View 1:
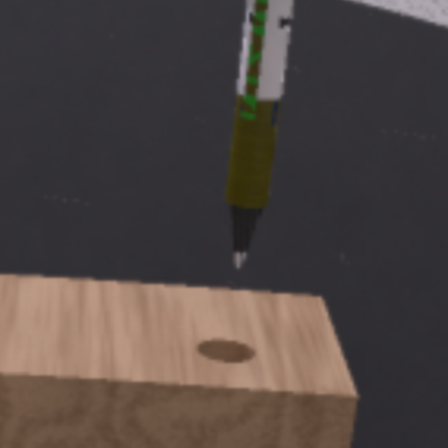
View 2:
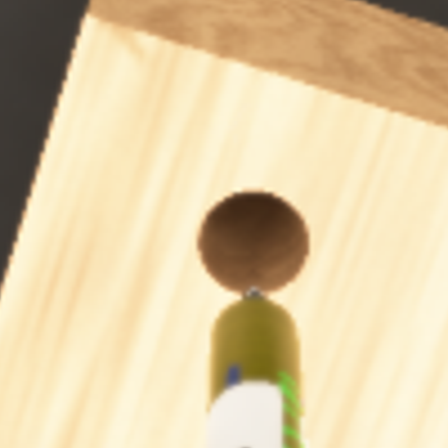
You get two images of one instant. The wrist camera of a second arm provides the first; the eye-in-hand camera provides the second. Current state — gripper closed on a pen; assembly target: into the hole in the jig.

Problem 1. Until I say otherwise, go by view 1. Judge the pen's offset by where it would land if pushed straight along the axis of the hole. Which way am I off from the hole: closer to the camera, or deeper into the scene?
Closer to the camera.
